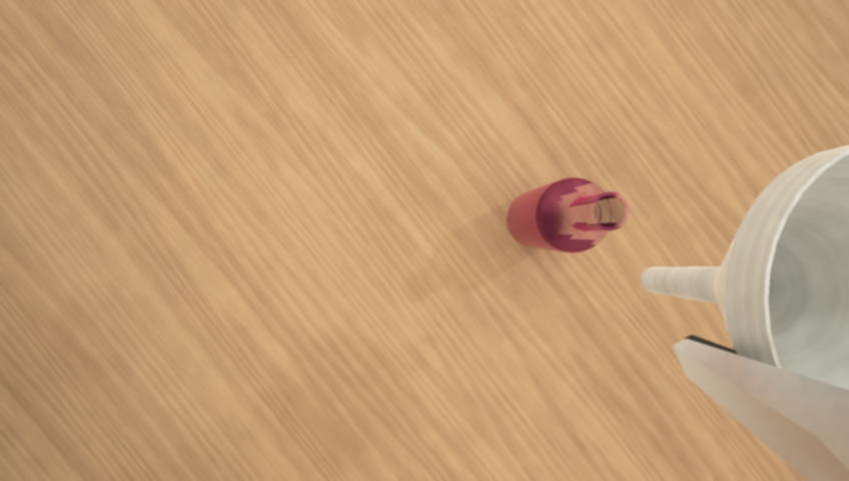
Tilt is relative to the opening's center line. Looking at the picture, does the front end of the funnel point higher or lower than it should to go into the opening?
lower
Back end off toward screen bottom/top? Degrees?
Toward screen top, 3°
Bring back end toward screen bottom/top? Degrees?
Toward screen bottom, 3°
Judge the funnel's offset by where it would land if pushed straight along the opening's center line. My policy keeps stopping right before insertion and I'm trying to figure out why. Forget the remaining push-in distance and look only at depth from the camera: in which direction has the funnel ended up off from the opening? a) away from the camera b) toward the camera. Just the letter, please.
a
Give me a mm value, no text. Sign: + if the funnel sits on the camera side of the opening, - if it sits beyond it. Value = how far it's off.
-14.2
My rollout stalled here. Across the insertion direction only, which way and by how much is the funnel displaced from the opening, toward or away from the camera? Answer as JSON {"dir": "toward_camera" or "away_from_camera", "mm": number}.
{"dir": "away_from_camera", "mm": 14.2}
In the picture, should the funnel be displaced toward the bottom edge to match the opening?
No
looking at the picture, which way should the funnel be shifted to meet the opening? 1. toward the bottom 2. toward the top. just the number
2
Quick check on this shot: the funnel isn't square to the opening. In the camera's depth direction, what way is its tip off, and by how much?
Toward the camera, 5°
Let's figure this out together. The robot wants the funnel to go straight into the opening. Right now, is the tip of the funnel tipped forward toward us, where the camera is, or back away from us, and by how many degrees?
Forward toward us, 5 degrees.
